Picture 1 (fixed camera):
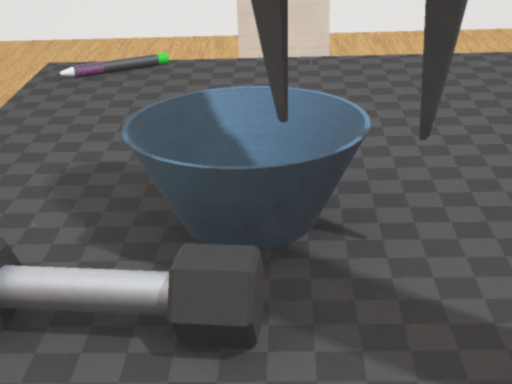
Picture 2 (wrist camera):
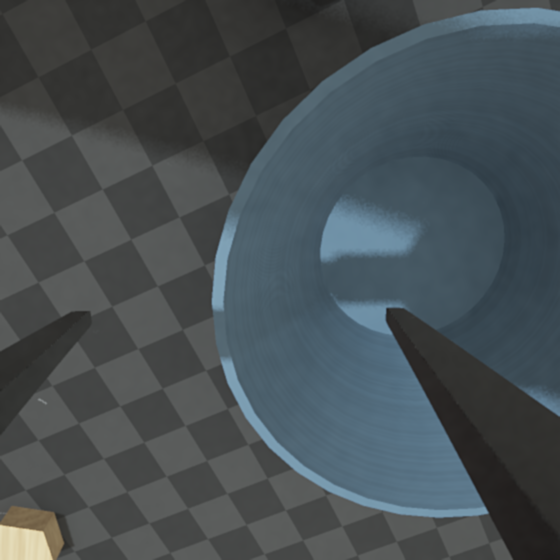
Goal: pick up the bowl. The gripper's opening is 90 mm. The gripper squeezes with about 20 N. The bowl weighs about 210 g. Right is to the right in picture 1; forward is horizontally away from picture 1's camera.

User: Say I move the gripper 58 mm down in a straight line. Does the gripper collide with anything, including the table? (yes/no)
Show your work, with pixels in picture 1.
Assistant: Path of the gripper's tip: (350, 129) to (349, 210)
Height above the table: 79 mm to 21 mm
Nothing is in the way.
Answer: no
